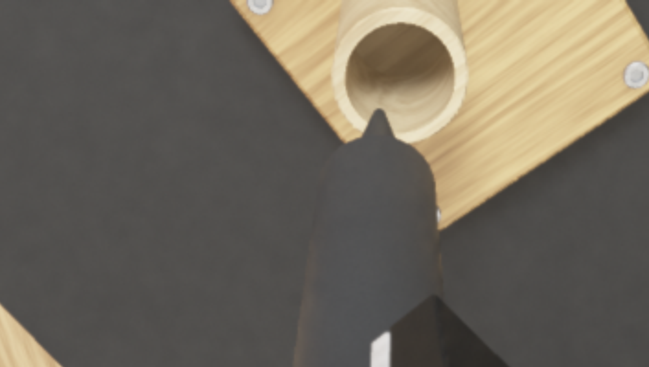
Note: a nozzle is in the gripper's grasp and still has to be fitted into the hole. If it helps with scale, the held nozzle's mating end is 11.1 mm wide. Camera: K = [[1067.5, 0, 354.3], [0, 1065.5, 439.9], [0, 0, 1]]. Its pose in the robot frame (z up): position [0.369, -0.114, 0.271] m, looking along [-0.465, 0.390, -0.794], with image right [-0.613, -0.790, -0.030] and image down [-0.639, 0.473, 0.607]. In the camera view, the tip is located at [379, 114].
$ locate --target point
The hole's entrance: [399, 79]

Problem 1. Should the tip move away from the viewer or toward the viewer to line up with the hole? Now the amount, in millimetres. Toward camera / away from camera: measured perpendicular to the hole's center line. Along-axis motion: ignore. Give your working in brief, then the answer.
Tip at [379, 114], hole at [399, 79]
Gap along the axis ≈ 4.1 mm
Pushed straight in, it lands at [379, 105]
Its miss has a component of 26.6 px away from the viewer
Scale that way ≈ 5.74 px/mm
Offset = 26.6 / 5.74 = 4.6 mm
Answer: 4.6 mm toward
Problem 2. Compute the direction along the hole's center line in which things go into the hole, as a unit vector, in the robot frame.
[0.00, 0.00, -1.00]
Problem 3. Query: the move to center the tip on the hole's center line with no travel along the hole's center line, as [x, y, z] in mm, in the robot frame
[1.6, -5.6, 0.0]
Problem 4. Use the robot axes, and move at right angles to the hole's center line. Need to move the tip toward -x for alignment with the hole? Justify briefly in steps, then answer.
Move to the right ≈ 3.5 mm, along [-0.61, -0.80, 0.00]
Move away from the viewer ≈ -4.6 mm, along [-0.80, 0.61, 0.00]
x: 3.5 × -0.61 + -4.6 × -0.8 = 1.5 mm
Answer: No
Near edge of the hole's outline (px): [400, 22]
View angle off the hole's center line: 19 degrees
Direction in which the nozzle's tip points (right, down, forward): [0.03, -0.61, 0.79]
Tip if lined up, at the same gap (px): [400, 87]
